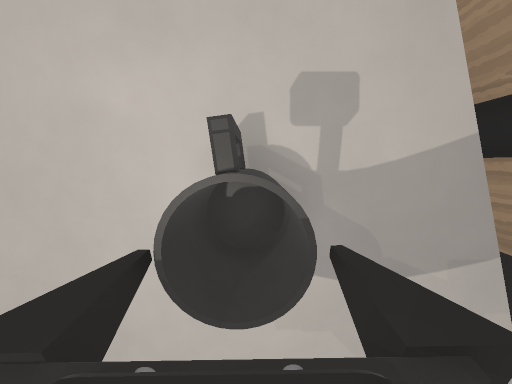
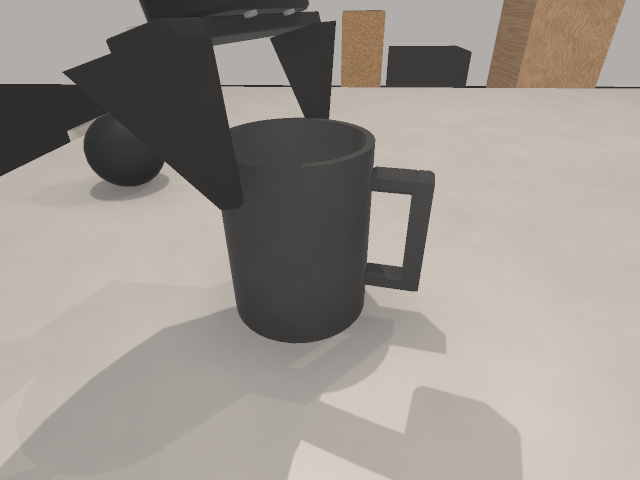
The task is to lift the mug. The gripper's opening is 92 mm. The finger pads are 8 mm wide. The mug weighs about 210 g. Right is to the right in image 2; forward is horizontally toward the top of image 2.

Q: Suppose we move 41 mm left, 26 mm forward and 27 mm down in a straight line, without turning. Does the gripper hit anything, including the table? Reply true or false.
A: false
